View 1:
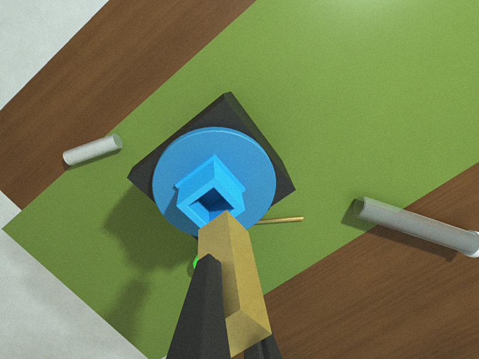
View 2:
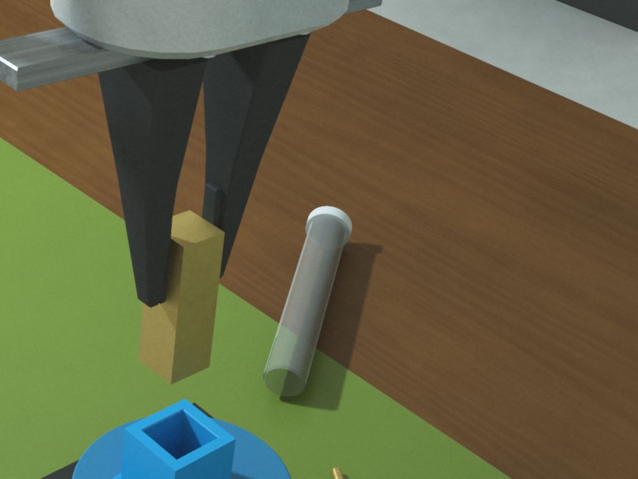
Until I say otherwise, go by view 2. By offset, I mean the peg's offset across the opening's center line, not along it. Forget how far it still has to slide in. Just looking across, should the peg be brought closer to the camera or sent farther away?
closer

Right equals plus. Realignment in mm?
4 mm

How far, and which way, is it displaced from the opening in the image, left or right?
4 mm left

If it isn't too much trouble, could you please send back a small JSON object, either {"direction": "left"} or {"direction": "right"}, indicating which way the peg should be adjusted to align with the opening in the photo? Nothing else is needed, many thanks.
{"direction": "right"}
